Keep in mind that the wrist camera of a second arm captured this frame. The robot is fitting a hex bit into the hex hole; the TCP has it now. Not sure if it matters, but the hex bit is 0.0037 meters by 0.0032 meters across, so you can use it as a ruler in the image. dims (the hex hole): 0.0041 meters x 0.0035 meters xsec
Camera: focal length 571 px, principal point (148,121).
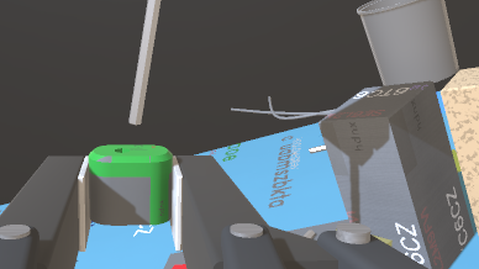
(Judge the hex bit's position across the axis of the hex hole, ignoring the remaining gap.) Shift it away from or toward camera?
Toward
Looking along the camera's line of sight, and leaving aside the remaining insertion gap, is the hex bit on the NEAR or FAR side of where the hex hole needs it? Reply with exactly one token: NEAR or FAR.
FAR
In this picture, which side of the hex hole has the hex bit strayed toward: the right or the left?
It has strayed toward the right.
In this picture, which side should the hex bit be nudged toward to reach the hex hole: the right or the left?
It should be nudged toward the left.
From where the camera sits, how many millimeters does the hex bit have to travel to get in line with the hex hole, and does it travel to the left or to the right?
3.1 mm, to the left
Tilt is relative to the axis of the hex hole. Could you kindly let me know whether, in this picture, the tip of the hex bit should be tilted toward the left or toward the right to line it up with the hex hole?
The tip should be tilted toward the right.
